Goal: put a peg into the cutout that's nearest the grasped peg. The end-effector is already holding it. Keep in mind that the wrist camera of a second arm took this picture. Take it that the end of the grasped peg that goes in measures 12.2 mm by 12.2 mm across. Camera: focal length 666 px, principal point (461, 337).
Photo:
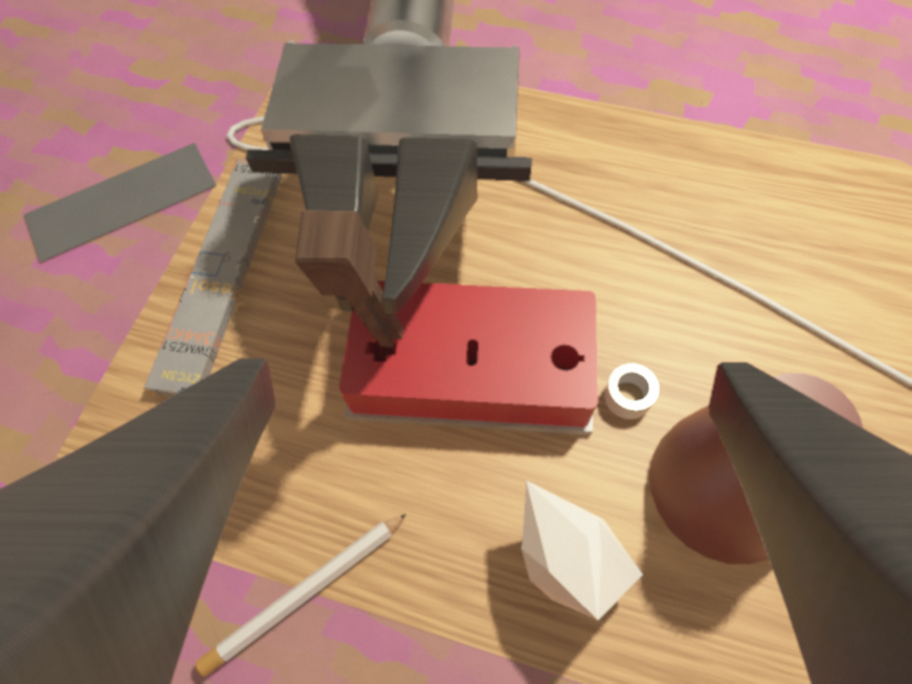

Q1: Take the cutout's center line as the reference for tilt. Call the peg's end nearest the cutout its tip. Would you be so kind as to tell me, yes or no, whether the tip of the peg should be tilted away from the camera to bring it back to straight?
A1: No

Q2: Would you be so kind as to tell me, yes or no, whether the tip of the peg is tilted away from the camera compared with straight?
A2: Yes

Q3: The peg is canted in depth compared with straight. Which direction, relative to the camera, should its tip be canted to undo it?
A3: Toward the camera

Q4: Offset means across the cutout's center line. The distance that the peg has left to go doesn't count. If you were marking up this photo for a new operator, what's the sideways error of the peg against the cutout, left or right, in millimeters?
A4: Right, 5.2 mm

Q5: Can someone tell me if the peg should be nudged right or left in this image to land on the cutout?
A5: It should be nudged left.

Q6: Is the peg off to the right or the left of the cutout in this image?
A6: The right

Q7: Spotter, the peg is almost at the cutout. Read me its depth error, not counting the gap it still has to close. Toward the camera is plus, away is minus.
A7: -1.9 mm

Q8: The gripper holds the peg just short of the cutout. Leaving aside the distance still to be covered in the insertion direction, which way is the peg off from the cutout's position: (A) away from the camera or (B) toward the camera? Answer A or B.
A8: A

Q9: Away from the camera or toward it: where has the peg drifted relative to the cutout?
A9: Away from it

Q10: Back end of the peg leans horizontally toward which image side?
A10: Left

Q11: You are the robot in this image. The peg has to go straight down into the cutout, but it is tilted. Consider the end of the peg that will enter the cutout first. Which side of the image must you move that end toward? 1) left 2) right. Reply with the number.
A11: 1

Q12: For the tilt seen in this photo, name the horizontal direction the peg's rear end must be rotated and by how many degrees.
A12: Right, 6°
